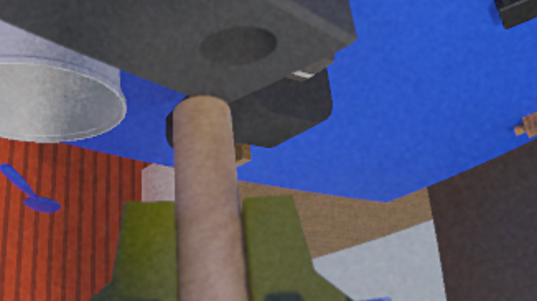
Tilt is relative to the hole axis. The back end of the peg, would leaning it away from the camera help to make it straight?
Yes

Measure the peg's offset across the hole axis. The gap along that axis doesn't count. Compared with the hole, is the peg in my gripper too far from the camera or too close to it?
It's too far from the camera.

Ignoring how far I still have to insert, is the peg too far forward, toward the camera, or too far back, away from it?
It's too far back.

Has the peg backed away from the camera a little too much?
Yes

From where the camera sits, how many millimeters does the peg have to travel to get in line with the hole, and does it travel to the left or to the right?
8.8 mm, to the right

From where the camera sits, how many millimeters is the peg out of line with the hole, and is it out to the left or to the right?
8.8 mm, to the left

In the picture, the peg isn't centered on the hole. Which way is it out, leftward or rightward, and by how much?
Leftward, 8.8 mm
